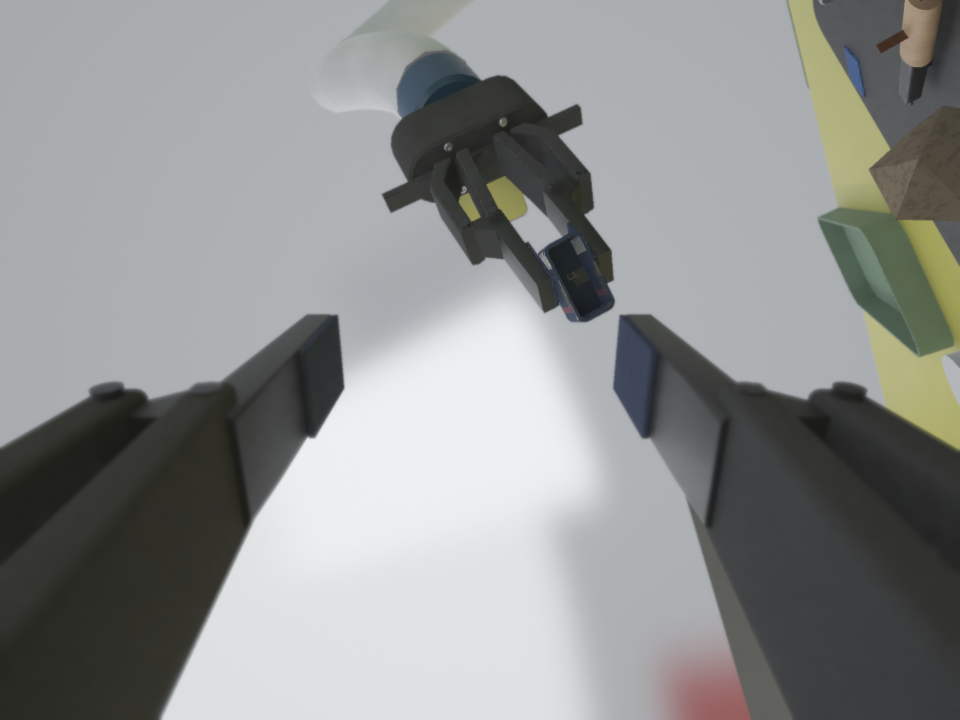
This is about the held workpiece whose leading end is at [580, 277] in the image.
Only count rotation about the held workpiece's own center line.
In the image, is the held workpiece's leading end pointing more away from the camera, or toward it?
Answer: toward
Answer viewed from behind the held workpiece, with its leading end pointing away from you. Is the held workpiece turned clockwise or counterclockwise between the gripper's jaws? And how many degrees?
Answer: 3° clockwise
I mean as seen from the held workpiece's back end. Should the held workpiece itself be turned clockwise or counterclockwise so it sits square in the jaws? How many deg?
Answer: 3° counterclockwise
